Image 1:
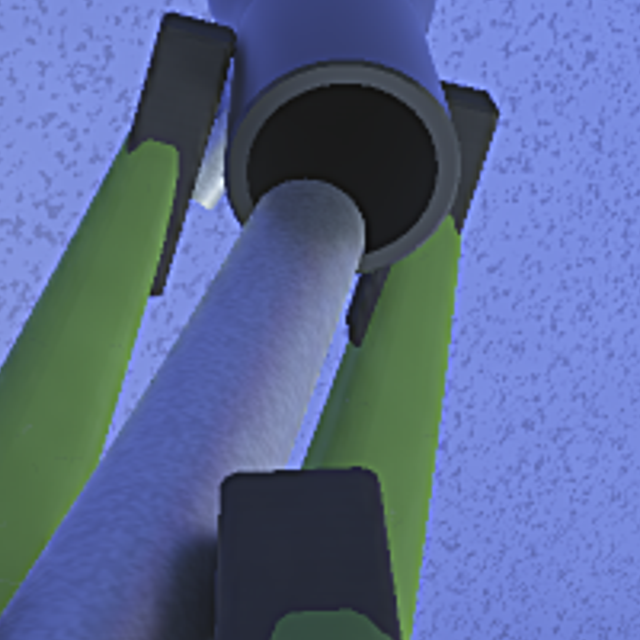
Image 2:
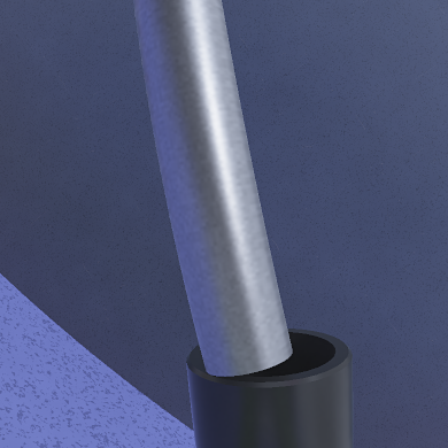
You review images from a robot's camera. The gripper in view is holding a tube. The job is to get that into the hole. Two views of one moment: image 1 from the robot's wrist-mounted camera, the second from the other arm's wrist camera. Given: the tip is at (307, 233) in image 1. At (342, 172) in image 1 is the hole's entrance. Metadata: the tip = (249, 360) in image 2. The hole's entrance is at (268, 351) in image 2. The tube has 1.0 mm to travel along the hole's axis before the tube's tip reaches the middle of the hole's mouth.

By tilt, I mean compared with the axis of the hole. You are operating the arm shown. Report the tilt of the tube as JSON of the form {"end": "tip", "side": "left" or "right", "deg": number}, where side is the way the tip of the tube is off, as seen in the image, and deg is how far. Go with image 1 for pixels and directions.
{"end": "tip", "side": "right", "deg": 9}

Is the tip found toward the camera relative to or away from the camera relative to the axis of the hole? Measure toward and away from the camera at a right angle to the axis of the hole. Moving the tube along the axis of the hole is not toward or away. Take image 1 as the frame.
Away

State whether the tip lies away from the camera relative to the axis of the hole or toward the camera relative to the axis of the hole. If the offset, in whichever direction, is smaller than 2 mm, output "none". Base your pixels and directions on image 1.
Away

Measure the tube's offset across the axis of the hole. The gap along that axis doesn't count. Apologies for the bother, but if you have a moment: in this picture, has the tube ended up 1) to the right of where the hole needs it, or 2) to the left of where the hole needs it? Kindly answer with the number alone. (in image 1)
2

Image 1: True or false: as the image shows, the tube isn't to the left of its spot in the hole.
False
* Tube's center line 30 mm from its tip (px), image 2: (189, 74)

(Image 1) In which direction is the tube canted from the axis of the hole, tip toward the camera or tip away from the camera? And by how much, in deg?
Away, 6°

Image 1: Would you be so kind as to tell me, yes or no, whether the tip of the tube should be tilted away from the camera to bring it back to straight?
No
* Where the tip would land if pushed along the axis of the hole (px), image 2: (249, 369)
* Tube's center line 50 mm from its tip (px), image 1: (154, 550)
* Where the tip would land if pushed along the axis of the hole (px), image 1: (306, 228)
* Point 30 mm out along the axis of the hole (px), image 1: (360, 353)

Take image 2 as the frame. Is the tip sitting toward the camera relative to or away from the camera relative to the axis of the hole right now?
Toward

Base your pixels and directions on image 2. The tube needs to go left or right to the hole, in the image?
Right

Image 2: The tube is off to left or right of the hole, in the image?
Left
